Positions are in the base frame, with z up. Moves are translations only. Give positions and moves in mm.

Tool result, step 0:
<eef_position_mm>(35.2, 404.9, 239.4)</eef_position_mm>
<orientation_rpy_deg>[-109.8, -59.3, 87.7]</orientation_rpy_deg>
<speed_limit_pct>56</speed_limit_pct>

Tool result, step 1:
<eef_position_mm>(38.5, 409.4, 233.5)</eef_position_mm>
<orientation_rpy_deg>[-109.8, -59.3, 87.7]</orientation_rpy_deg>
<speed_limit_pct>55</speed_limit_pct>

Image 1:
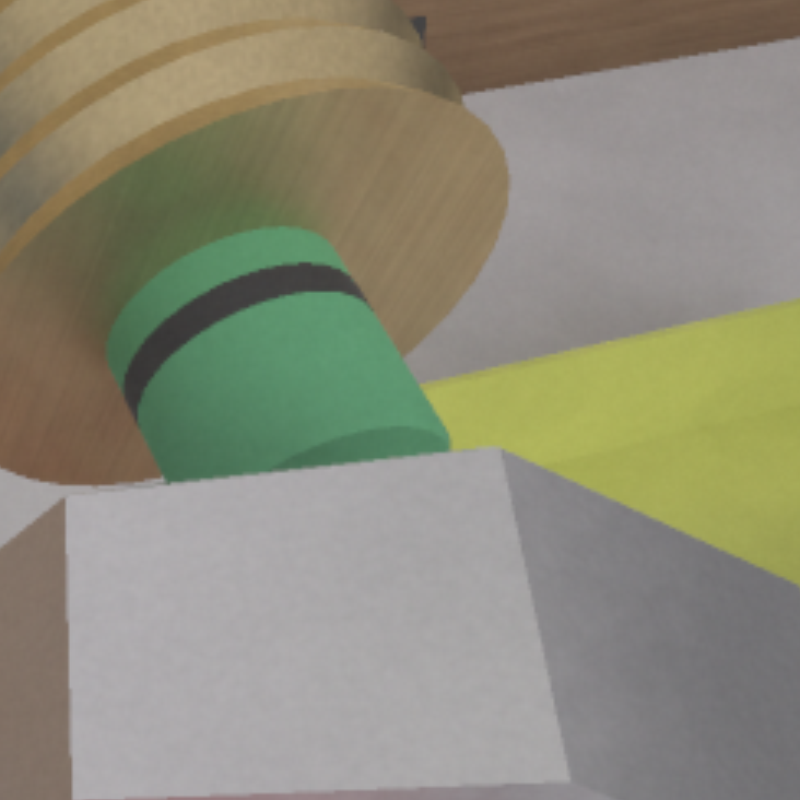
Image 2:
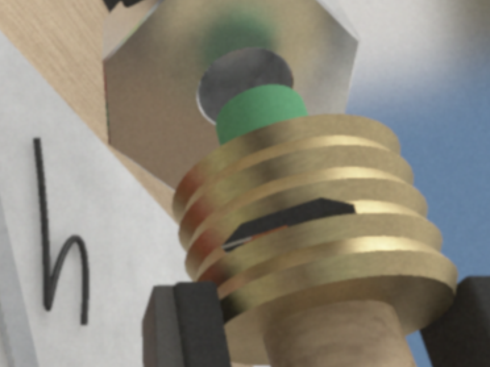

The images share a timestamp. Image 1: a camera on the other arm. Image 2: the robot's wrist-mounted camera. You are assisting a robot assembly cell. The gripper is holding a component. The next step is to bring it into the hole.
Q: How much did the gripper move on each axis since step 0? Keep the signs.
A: (3.3, 4.5, -5.9)
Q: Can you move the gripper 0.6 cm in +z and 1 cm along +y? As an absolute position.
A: (38.5, 419.4, 239.5)
